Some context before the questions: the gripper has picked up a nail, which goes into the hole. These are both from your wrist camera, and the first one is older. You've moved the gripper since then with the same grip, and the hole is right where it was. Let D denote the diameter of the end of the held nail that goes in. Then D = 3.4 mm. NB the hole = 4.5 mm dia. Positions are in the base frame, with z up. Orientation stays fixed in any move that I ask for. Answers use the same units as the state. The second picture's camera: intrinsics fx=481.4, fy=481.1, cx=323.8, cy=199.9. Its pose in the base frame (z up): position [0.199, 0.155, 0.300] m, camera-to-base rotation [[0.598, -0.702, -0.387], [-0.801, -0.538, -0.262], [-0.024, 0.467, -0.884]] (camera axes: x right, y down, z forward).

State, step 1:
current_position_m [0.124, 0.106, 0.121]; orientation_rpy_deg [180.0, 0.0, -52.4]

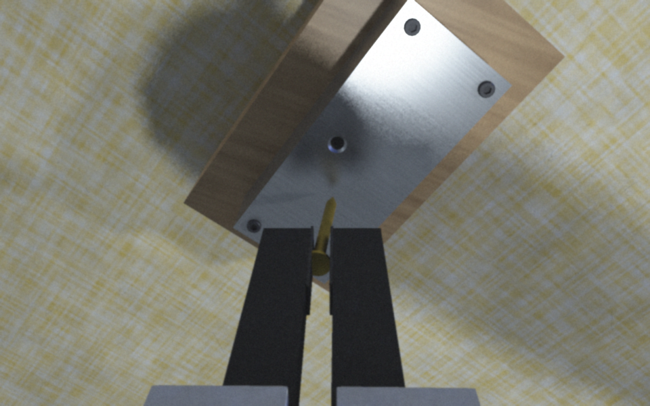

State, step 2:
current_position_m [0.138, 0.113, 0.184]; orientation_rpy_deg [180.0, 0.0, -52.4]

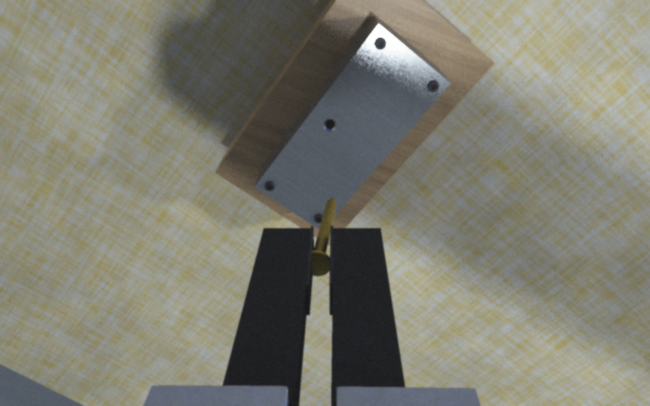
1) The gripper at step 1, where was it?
[0.124, 0.106, 0.121]

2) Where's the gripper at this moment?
[0.138, 0.113, 0.184]

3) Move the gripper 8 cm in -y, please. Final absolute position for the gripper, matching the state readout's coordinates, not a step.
[0.138, 0.033, 0.184]

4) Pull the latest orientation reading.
[180.0, 0.0, -52.4]
